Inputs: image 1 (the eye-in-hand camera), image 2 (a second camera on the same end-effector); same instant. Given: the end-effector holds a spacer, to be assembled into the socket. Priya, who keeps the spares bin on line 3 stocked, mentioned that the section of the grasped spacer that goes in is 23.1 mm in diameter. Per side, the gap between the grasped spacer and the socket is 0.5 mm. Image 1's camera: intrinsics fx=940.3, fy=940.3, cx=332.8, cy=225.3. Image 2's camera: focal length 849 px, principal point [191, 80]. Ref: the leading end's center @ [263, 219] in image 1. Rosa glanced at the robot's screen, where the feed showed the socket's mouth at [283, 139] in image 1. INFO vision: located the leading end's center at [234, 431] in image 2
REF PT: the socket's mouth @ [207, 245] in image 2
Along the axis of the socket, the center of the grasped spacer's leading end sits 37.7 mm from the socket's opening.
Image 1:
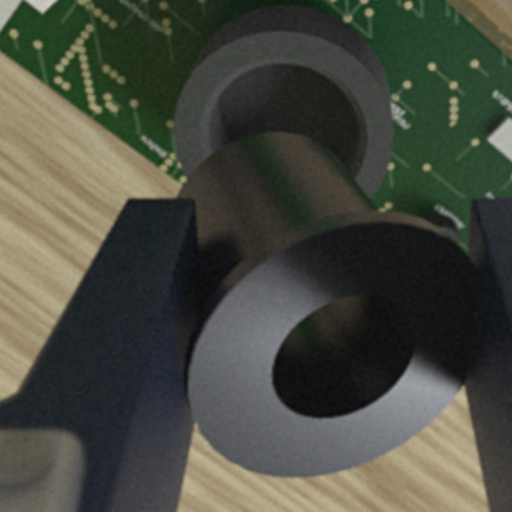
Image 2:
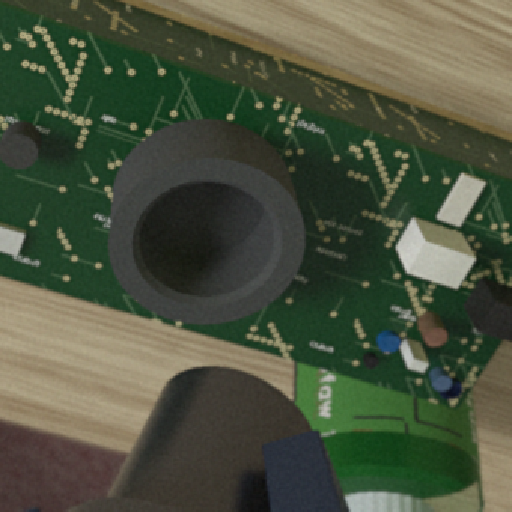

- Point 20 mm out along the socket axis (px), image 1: [274, 194]
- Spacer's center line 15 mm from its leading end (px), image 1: [305, 289]
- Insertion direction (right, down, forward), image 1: [0.01, -0.47, 0.88]
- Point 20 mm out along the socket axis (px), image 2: [214, 319]
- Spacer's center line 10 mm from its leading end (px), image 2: [211, 491]
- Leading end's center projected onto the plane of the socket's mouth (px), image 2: [216, 268]
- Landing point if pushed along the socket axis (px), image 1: [283, 107]

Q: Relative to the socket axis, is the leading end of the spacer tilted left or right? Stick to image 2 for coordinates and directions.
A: Right

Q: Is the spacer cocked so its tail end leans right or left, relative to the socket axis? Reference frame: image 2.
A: Left

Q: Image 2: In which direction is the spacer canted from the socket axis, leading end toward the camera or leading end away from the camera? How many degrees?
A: 0°

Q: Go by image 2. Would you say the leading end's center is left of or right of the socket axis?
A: Right

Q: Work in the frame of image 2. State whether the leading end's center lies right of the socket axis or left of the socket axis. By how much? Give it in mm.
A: 1.2 mm right

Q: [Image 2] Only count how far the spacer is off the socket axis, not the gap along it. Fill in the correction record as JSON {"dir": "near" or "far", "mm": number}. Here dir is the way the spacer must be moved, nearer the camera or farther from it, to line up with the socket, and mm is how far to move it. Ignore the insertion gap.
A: {"dir": "near", "mm": 5.2}

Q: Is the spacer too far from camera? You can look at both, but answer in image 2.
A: Yes
